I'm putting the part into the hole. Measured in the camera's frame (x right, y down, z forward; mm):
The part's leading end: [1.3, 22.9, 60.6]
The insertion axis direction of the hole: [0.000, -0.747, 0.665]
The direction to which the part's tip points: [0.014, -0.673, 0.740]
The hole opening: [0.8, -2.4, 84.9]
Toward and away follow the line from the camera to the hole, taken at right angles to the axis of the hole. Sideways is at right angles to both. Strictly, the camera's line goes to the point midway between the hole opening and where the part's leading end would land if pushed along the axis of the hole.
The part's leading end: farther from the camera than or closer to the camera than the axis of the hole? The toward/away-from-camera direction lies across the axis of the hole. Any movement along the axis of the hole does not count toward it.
Closer
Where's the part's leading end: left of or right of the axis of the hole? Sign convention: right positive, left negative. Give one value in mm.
1
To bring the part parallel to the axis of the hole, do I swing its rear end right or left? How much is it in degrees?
1° right
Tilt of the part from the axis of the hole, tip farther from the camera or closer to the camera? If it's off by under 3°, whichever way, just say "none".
Farther
